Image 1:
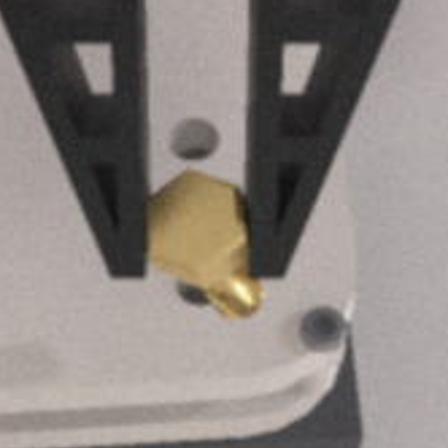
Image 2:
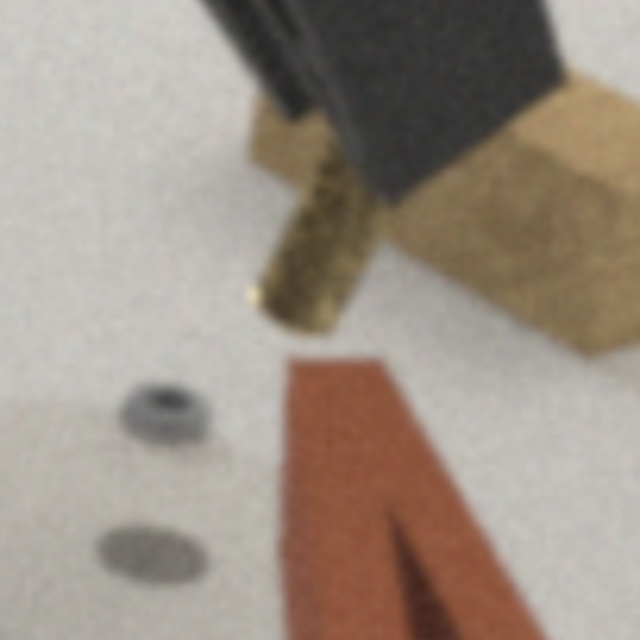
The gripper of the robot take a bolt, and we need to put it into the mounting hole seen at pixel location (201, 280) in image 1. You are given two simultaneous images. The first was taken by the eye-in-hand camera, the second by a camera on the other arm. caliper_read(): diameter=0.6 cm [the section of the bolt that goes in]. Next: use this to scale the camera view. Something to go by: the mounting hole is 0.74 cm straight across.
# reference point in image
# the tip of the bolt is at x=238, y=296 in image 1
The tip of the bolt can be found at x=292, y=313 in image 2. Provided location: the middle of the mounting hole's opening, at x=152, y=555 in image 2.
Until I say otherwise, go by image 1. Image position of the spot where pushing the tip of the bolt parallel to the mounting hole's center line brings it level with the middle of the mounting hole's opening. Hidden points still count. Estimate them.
x=239, y=347
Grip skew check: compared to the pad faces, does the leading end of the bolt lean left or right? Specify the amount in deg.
12 deg right
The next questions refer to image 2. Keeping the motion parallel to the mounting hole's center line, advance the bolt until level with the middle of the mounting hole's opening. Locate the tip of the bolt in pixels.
x=260, y=502
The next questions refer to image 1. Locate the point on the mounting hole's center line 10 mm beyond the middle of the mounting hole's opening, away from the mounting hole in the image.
x=198, y=240
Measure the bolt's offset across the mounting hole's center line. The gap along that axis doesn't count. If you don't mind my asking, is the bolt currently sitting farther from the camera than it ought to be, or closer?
closer
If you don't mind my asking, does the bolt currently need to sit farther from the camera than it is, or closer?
farther
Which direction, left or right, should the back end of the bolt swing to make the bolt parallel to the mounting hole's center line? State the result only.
right
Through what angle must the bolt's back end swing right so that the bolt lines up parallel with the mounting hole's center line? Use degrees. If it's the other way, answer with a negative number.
+10
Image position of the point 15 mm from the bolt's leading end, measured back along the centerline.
x=213, y=255
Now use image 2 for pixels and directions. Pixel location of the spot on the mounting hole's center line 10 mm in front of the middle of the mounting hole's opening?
x=175, y=414
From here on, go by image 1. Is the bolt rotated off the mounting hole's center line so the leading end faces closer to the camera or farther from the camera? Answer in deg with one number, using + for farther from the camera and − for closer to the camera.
+11
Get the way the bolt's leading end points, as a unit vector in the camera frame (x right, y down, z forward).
[0.21, 0.21, 0.96]
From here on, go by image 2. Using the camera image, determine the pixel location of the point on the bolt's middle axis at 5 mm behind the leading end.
x=324, y=249
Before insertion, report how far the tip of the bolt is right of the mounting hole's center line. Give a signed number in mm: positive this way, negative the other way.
+6.1
